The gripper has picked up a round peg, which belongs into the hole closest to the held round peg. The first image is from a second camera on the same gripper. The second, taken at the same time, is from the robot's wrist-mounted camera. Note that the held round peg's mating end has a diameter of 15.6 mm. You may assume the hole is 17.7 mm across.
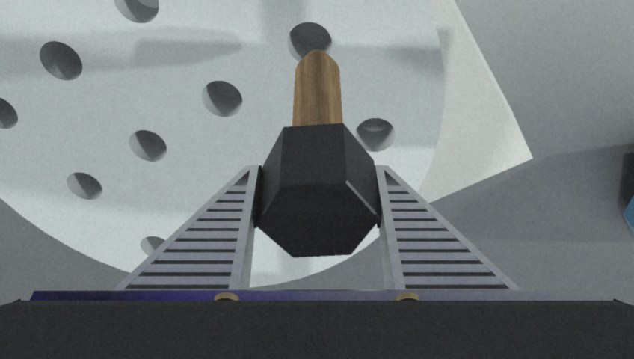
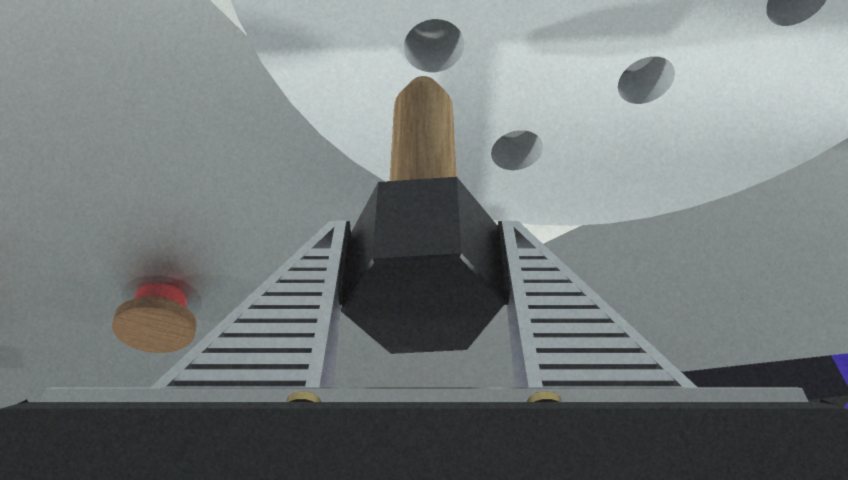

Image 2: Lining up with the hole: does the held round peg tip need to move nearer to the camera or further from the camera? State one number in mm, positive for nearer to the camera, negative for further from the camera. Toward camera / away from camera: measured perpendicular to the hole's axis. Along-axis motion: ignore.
1.3

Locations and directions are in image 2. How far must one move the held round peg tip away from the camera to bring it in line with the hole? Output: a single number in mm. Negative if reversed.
-1.3

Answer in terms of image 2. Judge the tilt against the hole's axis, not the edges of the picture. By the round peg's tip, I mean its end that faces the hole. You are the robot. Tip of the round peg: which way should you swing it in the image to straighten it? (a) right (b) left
b

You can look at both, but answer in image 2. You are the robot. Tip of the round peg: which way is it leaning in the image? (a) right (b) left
a

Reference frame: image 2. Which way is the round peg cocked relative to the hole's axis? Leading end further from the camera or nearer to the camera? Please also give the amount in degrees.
6° further

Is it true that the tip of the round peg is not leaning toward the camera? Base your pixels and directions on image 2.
Yes
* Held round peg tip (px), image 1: [317, 59]
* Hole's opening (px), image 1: [309, 43]
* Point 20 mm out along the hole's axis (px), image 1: [304, 66]
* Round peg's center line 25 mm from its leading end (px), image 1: [317, 98]
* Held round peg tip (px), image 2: [423, 89]
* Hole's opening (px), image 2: [434, 46]
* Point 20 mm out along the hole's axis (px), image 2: [440, 87]
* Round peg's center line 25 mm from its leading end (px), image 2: [423, 142]
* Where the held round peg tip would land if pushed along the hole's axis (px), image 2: [418, 52]
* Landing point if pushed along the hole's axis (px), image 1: [320, 39]

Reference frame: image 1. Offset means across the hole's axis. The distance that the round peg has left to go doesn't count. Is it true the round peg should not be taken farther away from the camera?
No

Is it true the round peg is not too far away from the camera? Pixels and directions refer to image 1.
Yes
